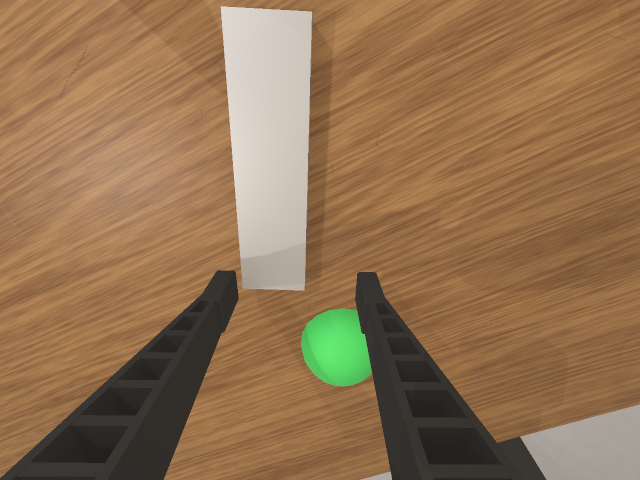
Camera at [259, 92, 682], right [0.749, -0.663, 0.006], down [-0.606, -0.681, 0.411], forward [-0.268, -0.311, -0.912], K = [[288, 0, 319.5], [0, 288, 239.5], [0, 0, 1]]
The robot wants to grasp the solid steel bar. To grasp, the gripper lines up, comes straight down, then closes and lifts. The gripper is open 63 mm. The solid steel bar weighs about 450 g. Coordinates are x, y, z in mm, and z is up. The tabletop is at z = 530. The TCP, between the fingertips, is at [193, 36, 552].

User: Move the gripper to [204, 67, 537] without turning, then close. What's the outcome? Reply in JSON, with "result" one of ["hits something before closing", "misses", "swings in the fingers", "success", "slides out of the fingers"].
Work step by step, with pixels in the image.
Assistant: Open fingertips: [214, 223] and [332, 225]
Their height above the table: 7 mm
Way in: clear.
The fingers overlap it by 5 mm from their tips.
Width at the pads: 35 mm
Once gripped, the pads press on it head-on.
Weight: about 450 g
Center of mass: [272, 173], 27 mm horizontally from the middle of where it's gripped
The pads can hold that.
Answer: {"result": "success"}
